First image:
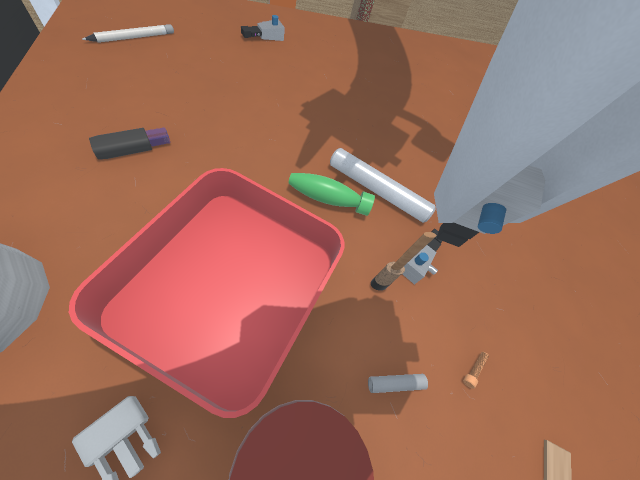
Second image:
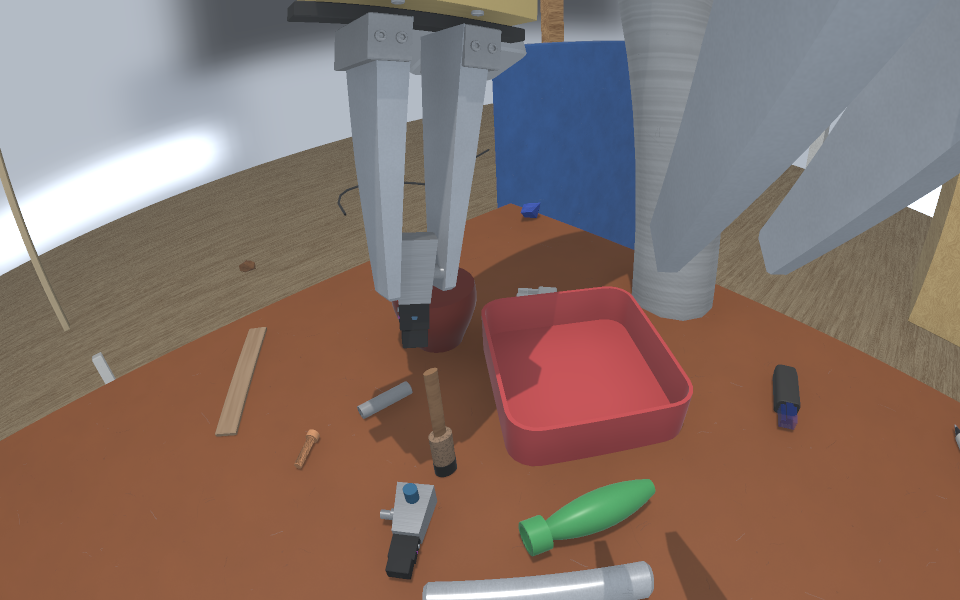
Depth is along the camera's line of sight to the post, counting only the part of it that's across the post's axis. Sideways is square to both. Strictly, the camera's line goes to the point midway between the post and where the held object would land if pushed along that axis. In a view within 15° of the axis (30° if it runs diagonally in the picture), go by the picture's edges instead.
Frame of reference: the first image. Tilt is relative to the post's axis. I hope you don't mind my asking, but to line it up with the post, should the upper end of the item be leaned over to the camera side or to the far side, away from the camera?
Far side
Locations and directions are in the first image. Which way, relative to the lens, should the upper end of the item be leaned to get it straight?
Away from the lens
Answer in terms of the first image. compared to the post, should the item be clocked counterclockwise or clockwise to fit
counterclockwise
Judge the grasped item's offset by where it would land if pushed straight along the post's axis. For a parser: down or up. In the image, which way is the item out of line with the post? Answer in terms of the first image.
down
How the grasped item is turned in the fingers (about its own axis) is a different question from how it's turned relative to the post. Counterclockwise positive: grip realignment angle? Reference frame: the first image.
+24°
